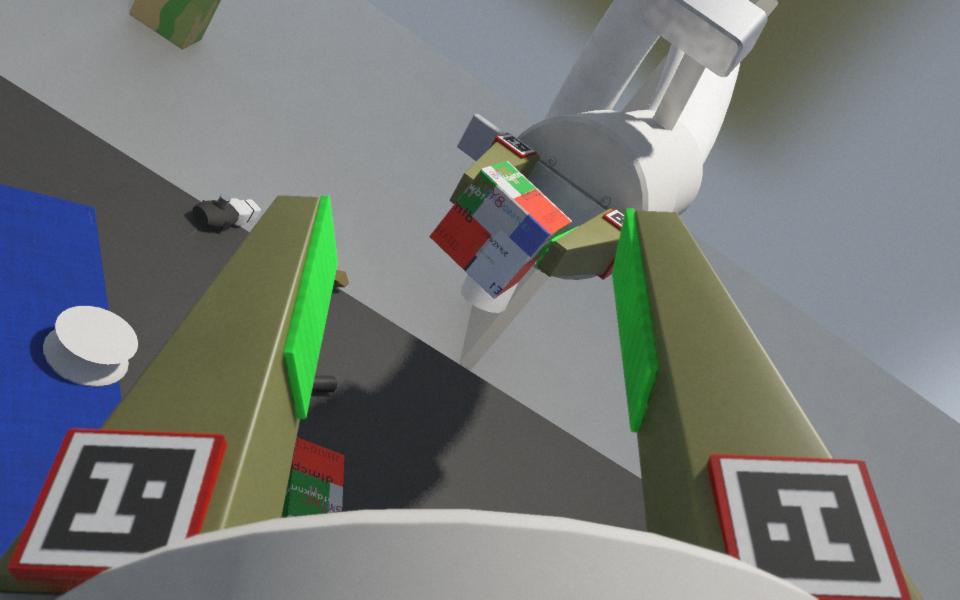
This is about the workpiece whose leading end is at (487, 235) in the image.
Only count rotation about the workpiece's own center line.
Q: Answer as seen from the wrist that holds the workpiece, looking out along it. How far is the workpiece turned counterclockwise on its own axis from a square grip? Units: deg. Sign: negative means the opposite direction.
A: 8.1
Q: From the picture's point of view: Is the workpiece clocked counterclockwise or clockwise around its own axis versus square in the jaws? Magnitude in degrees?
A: Clockwise, 8.1°
